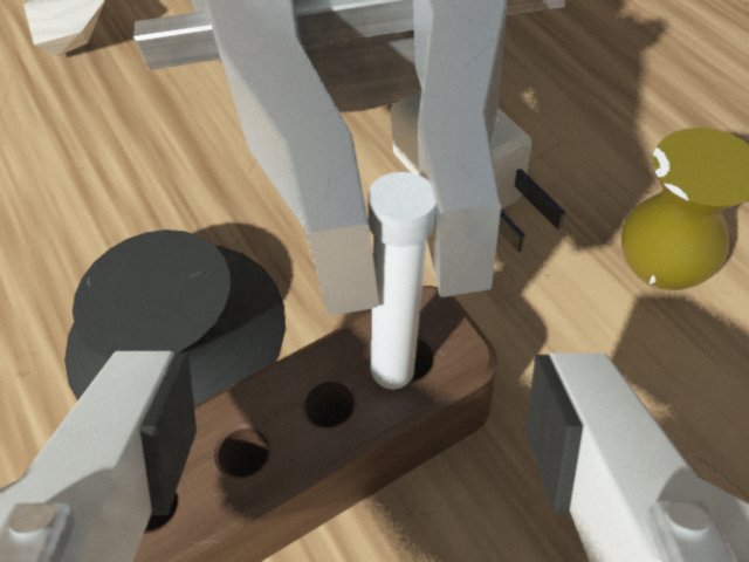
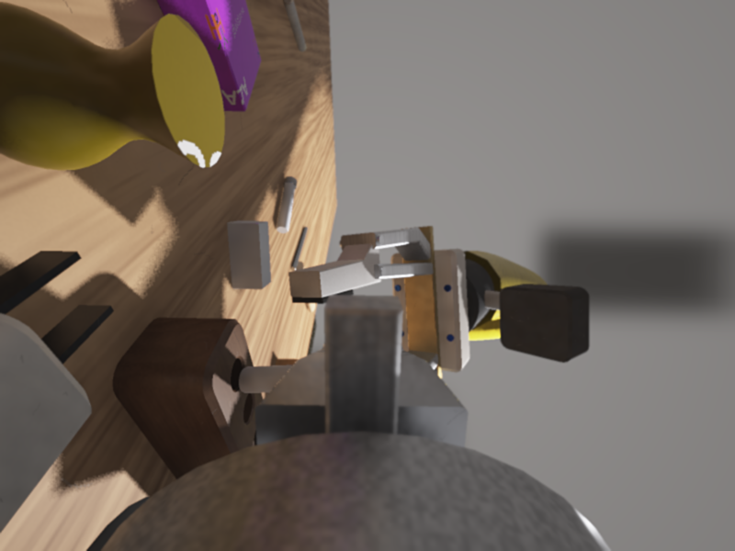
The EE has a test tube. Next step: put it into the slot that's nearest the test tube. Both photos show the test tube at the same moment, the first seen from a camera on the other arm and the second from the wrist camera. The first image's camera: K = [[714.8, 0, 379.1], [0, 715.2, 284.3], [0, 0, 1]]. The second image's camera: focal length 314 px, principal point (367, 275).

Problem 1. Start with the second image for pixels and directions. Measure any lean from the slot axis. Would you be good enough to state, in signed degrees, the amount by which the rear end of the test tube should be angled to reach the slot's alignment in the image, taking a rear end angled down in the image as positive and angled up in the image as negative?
+2°

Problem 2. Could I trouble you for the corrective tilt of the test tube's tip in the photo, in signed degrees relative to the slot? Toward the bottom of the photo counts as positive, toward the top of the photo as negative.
-2°

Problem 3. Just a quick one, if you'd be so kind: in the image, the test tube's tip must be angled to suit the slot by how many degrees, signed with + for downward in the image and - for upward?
-2°

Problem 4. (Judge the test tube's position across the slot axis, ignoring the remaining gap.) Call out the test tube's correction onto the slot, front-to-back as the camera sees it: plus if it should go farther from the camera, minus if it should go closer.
-4.9 mm

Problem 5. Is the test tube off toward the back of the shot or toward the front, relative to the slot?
Toward the back

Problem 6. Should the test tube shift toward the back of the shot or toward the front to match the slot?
Toward the front

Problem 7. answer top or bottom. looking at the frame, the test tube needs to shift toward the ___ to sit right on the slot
top

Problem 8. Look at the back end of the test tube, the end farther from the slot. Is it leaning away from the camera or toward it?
Toward it
